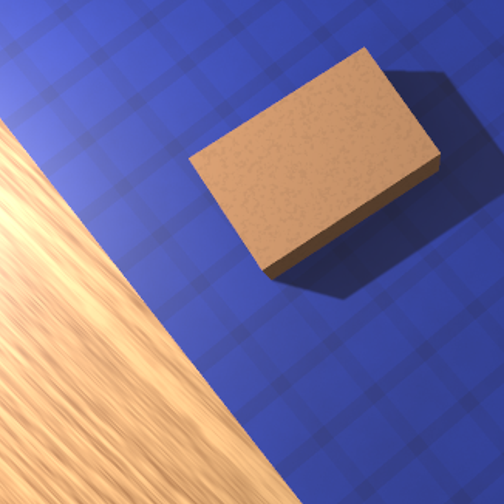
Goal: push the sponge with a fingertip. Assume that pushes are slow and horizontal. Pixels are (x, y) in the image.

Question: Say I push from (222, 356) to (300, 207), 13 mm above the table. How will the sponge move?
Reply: It slides along with almost no turn.
